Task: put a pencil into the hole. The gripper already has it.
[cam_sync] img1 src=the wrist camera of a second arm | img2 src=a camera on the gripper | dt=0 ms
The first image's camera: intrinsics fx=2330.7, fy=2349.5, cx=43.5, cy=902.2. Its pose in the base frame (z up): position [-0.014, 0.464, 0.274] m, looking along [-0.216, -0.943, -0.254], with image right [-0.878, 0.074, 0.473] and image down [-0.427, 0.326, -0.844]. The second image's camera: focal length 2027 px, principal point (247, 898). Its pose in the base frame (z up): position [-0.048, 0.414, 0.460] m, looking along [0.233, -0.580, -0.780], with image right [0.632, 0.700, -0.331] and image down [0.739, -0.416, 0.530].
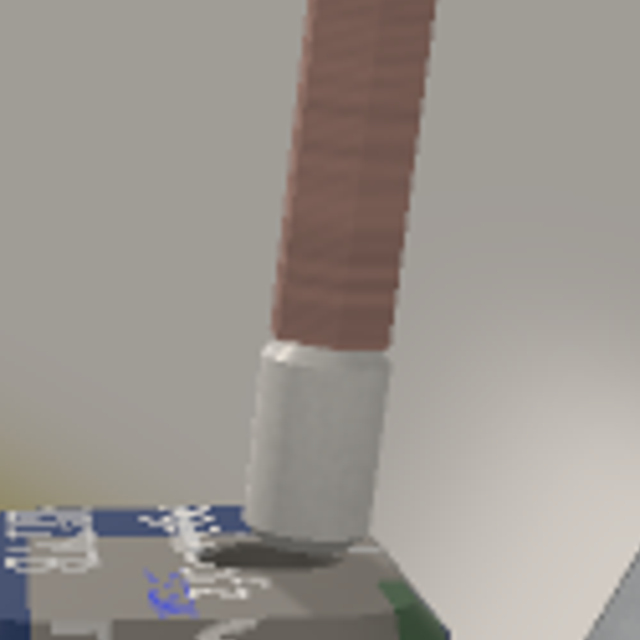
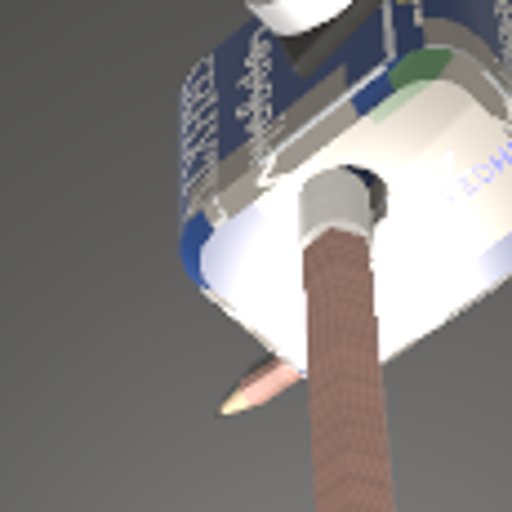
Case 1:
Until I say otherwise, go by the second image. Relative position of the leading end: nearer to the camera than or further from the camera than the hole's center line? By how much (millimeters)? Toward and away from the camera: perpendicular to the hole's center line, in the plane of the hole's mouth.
nearer, 1.4 mm

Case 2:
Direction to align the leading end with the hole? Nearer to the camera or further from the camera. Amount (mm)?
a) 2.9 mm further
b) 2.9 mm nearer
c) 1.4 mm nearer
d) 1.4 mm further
d

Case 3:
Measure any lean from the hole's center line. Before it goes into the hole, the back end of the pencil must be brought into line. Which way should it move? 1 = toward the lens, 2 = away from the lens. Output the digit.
2

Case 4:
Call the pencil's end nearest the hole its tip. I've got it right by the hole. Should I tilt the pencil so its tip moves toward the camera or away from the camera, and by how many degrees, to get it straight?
Tip toward the camera, 7°
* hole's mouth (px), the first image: (270, 556)
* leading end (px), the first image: (304, 541)
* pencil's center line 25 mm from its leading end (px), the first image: (361, 78)
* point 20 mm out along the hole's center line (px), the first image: (277, 188)
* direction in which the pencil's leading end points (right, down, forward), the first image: [-0.08, 0.92, 0.39]
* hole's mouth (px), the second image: (346, 203)
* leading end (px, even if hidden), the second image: (332, 197)
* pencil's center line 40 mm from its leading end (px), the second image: (350, 440)
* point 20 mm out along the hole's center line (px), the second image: (356, 337)
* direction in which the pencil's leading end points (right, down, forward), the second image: [-0.01, -0.75, 0.66]
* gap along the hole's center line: 0.7 mm
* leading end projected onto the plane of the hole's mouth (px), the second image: (332, 192)
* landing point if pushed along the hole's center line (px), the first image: (303, 554)
